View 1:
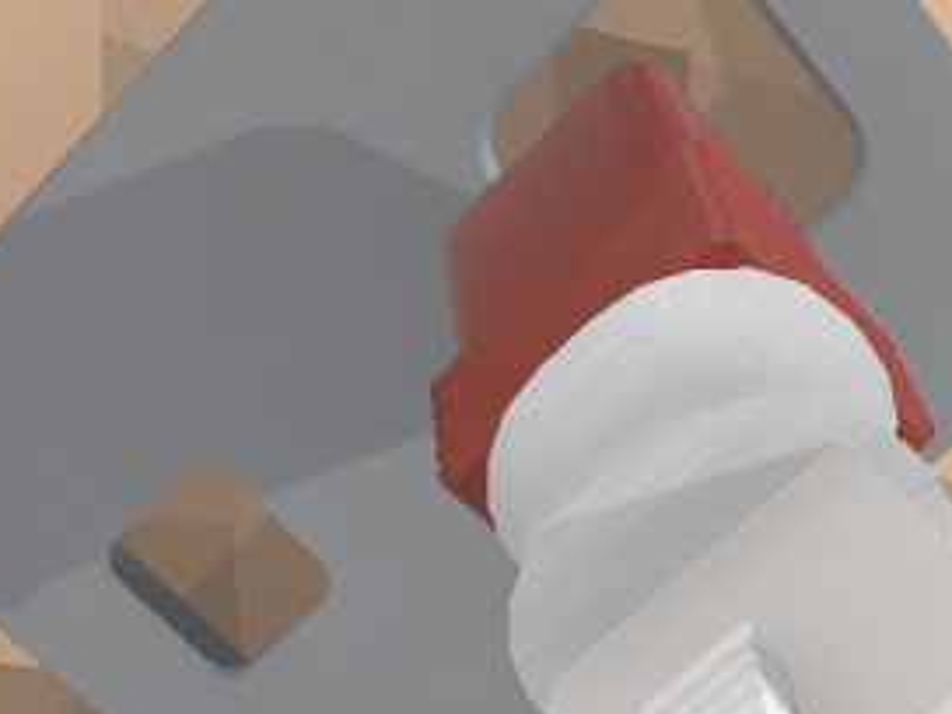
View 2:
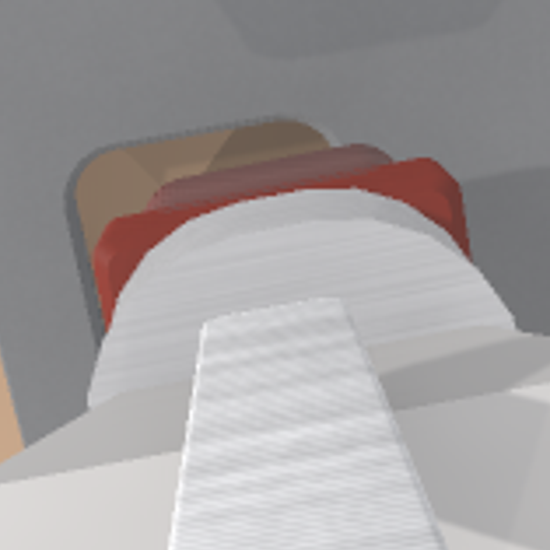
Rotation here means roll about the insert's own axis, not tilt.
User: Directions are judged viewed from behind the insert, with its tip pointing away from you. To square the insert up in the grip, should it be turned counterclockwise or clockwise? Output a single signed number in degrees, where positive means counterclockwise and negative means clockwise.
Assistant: 0
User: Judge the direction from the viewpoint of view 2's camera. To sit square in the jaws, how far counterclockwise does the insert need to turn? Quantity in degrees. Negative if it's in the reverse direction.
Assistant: 0
